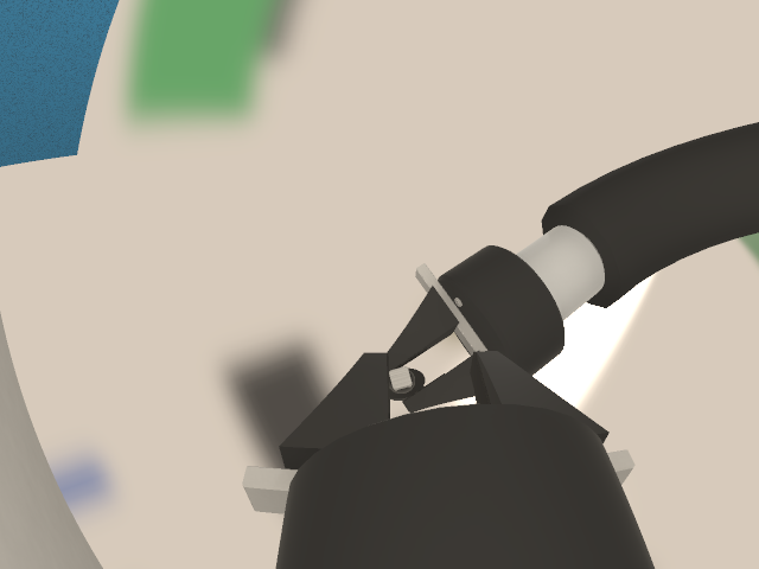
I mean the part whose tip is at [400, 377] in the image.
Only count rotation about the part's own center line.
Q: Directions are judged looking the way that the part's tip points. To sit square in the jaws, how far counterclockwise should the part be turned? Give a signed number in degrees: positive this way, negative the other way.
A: -18

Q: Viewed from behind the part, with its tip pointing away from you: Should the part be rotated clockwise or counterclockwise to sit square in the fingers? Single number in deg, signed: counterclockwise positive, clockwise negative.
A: -18
